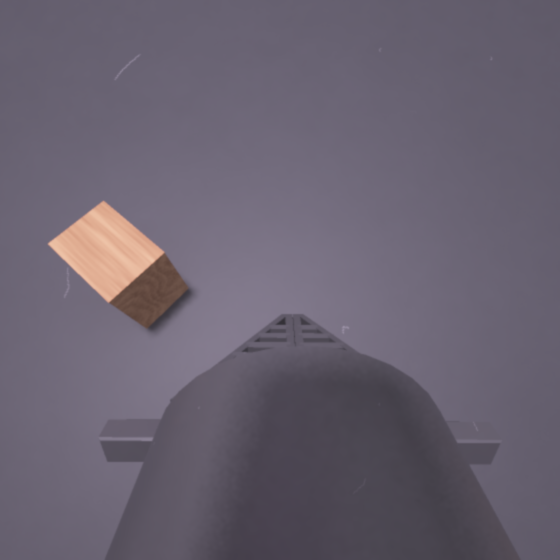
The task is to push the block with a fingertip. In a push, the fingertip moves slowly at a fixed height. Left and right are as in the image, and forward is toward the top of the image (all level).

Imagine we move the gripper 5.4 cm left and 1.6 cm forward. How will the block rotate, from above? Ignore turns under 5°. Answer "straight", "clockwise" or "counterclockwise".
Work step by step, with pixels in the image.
The push goes from (292, 320) to (161, 284).
In the image, it goes mostly left.
The center of mass is at (126, 268). Projected to the push's height, it's at (130, 272).
The push's line passes through the center of mass.
Pushing left, through the center of mass, slides it with almost no turn.
Answer: straight

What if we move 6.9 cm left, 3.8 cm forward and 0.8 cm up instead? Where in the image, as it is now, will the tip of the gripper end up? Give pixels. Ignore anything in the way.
(129, 228)

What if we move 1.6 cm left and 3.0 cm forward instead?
(255, 254)
